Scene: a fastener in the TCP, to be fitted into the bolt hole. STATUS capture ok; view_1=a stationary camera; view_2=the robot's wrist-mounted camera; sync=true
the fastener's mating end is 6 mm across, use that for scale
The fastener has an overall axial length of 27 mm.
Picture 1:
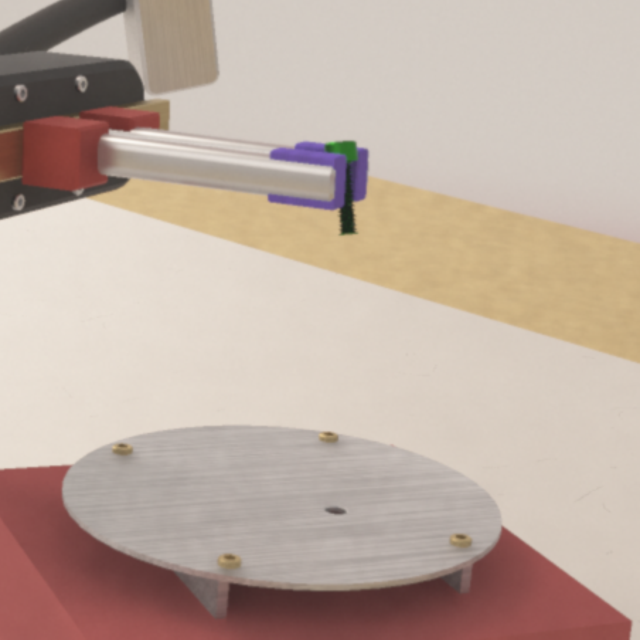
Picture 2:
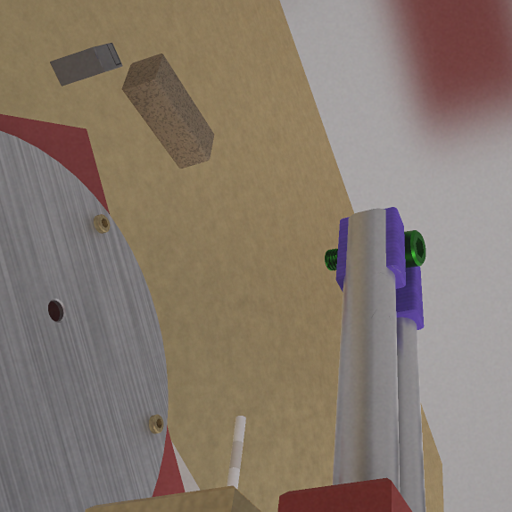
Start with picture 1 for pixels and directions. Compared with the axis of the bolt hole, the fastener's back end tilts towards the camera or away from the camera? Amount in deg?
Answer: away, 11 deg
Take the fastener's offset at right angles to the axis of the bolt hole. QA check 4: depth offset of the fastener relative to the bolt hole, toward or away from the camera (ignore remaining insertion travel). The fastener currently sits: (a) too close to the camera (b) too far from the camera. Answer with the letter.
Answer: a
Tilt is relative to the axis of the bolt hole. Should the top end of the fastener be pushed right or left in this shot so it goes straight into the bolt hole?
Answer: Right.
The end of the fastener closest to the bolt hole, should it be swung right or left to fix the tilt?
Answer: It should be swung left.
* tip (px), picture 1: (348, 234)
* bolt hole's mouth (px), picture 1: (335, 509)
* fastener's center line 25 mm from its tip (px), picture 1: (340, 146)
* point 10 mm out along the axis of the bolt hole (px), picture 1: (339, 477)
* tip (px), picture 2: (329, 260)
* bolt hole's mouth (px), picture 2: (57, 310)
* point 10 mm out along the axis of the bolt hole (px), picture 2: (86, 303)
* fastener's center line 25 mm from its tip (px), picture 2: (414, 248)
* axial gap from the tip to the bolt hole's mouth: 83.5 mm
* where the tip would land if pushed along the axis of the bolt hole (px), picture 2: (64, 326)
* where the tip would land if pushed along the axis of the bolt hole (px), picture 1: (321, 512)
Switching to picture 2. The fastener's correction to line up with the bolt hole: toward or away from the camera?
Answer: Toward
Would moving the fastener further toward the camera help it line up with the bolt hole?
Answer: Yes
